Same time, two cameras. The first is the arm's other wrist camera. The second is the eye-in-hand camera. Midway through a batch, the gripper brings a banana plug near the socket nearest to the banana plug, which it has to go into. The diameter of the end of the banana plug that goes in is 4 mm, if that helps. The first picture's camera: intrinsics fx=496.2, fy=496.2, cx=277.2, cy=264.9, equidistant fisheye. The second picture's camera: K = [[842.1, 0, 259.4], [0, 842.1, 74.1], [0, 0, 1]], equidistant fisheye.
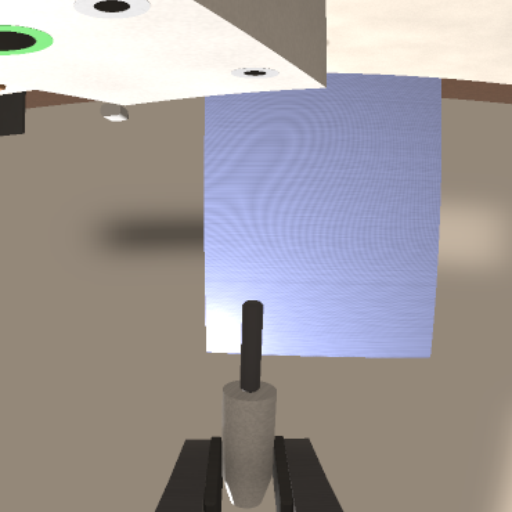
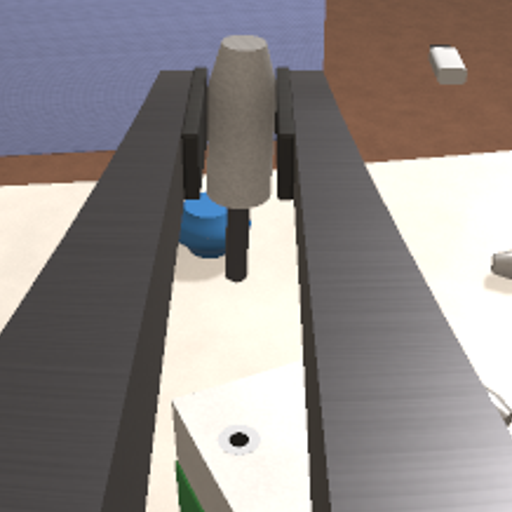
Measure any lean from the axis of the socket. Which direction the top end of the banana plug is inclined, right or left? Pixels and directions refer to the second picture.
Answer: It is inclined to the right.
